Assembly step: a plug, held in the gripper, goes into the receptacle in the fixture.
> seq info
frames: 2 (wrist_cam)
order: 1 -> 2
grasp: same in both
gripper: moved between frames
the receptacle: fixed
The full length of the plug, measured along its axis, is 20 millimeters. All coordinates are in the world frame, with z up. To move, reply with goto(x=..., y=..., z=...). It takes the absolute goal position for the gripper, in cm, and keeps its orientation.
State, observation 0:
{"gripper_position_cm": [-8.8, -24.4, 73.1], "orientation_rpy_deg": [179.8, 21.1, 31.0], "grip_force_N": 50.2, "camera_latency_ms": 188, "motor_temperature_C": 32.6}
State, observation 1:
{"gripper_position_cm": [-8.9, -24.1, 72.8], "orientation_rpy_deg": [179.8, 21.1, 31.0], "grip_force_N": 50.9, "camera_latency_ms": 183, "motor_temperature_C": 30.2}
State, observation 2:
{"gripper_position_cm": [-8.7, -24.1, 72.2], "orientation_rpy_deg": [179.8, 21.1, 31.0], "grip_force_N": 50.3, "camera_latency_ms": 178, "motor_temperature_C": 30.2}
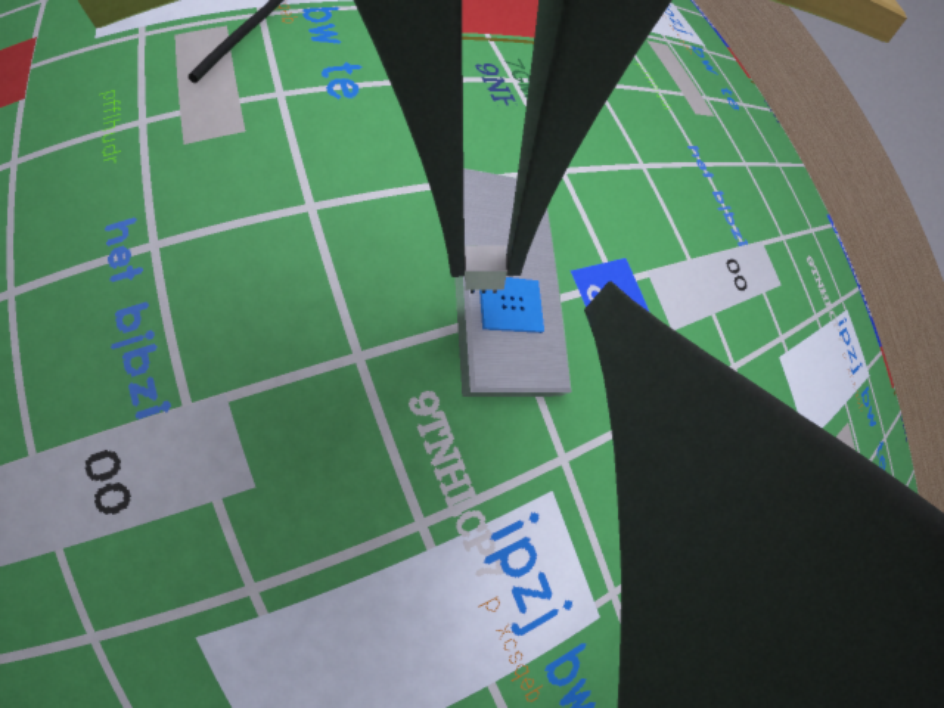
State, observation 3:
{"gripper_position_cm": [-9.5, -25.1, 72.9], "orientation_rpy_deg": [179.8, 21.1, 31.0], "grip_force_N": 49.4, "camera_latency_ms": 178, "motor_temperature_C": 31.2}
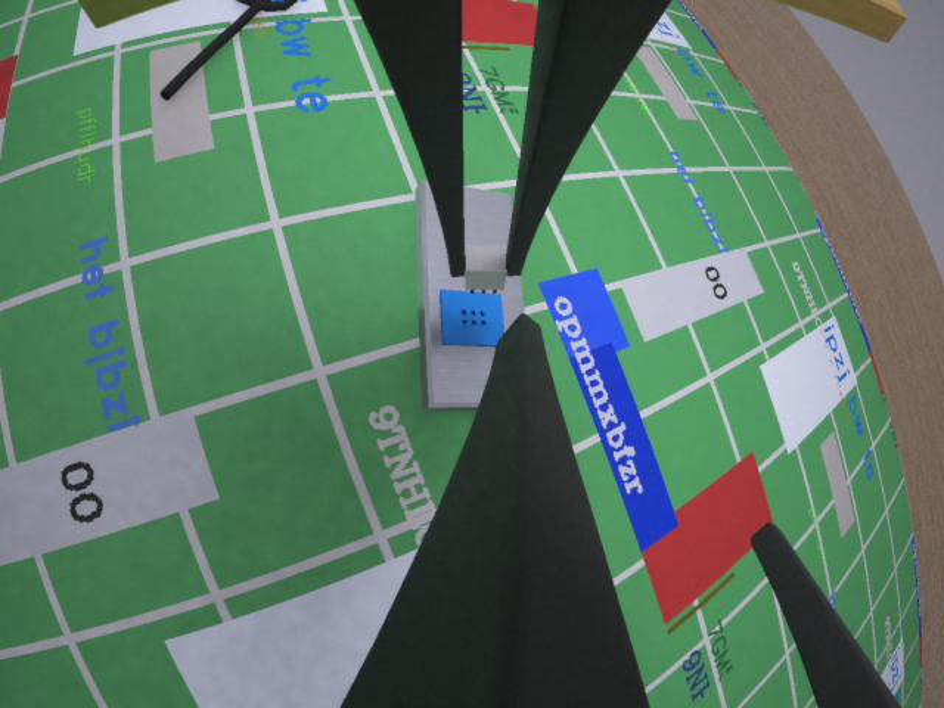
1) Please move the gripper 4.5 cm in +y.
goto(x=-9.5, y=-20.6, z=72.9)
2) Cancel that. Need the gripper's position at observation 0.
[-8.8, -24.4, 73.1]
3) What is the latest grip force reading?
49.4 N
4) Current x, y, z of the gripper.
[-9.5, -25.1, 72.9]
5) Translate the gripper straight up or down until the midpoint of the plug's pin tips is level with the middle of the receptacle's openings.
goto(x=-9.5, y=-25.1, z=70.9)
